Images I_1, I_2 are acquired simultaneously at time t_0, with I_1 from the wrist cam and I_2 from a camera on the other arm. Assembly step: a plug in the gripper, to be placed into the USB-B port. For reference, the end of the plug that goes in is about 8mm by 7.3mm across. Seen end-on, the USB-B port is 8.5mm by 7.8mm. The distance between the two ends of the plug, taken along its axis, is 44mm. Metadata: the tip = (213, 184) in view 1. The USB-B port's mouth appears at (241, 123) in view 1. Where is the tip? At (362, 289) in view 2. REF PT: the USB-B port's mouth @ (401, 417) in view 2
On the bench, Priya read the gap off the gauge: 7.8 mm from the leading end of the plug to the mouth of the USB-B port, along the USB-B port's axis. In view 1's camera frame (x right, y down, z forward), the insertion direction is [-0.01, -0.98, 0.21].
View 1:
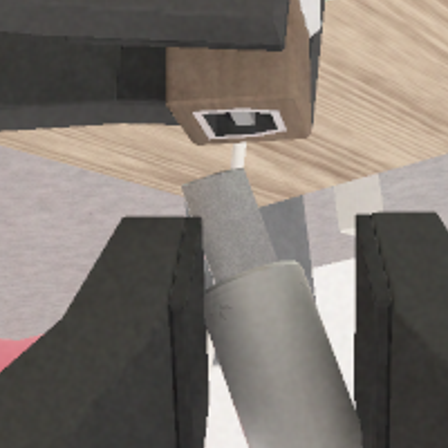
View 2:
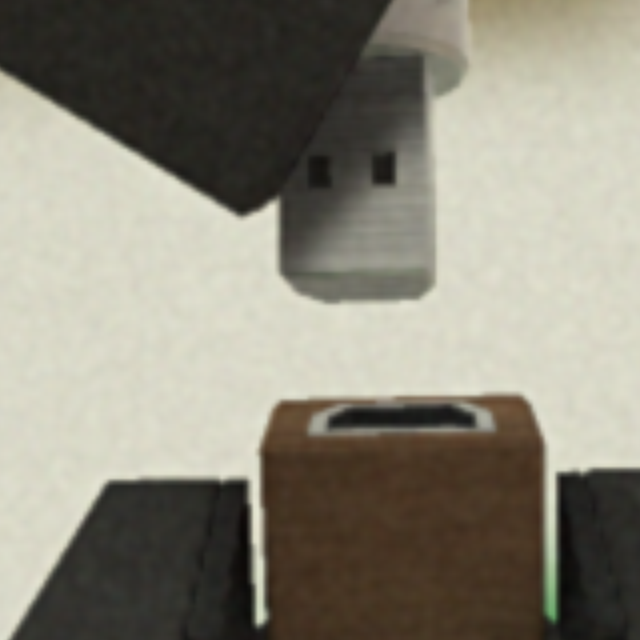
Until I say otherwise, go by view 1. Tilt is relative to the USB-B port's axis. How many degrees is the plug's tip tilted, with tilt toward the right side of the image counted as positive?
-19°

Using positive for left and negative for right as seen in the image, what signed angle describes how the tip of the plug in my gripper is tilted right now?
19°

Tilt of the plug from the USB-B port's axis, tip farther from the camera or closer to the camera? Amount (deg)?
farther, 2°

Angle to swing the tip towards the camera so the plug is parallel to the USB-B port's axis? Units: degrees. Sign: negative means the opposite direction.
2

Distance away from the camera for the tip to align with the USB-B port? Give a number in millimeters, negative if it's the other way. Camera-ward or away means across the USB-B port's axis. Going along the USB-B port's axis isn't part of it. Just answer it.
1.4

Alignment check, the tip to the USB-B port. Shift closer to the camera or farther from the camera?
farther

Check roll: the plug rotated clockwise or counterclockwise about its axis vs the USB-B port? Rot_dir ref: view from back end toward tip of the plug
clockwise

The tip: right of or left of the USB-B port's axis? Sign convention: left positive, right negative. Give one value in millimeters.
3.3

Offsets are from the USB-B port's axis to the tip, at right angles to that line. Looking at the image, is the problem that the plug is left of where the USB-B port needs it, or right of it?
It's left of it.
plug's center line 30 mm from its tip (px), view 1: (304, 435)
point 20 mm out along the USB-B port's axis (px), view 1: (243, 292)
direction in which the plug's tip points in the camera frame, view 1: [-0.33, -0.91, 0.24]
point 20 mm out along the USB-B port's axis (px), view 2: (393, 60)
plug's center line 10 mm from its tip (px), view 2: (361, 112)
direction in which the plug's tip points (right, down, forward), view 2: [0.01, 1.00, -0.10]
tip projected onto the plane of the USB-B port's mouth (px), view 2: (366, 427)
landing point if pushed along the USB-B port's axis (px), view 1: (213, 119)

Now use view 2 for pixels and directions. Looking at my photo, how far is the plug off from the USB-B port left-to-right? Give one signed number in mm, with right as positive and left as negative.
-2.0 mm

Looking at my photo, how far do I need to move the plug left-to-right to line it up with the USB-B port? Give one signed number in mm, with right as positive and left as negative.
+2.0 mm
